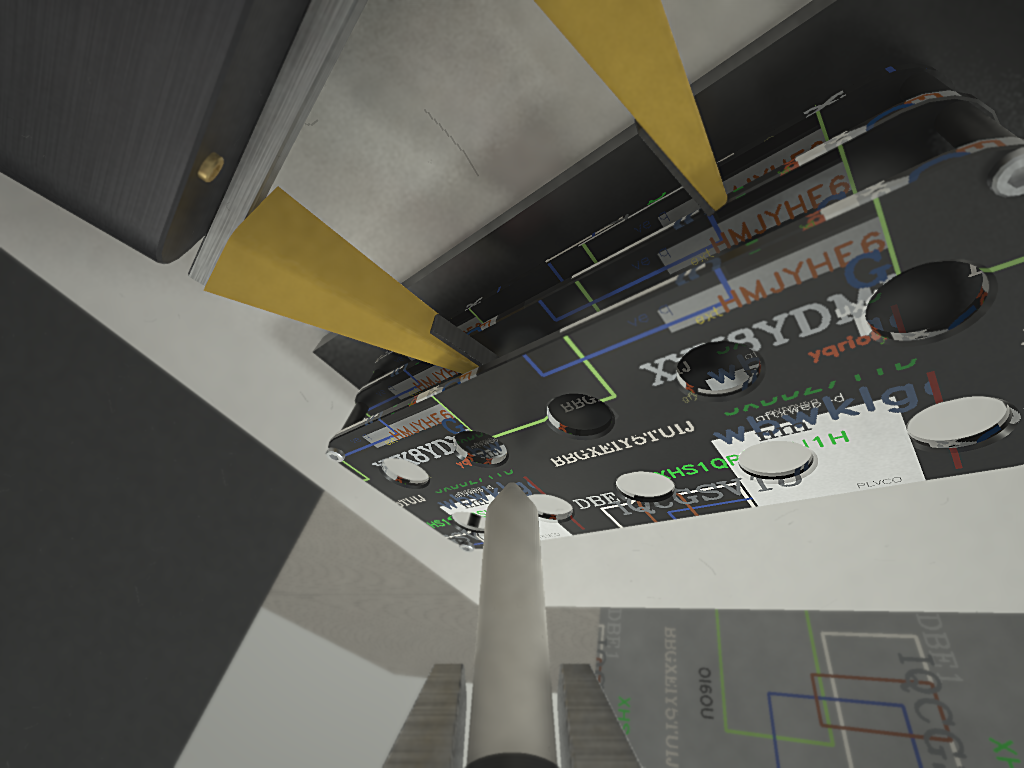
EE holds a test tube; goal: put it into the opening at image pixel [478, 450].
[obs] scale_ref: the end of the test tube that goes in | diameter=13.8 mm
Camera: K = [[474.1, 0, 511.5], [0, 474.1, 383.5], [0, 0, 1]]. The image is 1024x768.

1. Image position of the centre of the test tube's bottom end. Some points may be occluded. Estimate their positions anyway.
(512, 487)
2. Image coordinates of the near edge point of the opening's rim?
(482, 434)
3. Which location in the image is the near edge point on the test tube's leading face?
(513, 482)
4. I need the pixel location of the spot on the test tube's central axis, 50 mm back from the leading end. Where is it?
(512, 643)
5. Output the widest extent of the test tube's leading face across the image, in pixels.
12 px
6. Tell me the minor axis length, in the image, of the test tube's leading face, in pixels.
10 px
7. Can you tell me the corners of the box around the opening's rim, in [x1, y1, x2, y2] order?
[452, 432, 506, 466]
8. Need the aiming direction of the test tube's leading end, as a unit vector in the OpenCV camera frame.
[0.00, -0.40, 0.92]
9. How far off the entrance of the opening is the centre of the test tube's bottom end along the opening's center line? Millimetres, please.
7.6 mm
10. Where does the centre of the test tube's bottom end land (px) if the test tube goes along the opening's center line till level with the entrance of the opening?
(517, 465)
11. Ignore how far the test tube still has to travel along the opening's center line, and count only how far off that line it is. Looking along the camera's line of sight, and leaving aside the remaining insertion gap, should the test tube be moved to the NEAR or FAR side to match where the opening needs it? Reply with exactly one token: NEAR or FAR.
NEAR
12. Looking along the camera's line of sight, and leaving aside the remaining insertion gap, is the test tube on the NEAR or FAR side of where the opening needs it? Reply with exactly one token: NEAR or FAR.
FAR
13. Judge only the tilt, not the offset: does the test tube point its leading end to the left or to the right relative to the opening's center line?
Left
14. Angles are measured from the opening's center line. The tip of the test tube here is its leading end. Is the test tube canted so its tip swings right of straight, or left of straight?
Left
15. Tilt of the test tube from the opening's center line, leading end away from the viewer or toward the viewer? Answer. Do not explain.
Away
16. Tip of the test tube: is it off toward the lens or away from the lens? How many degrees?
Away from the lens, 25.4°
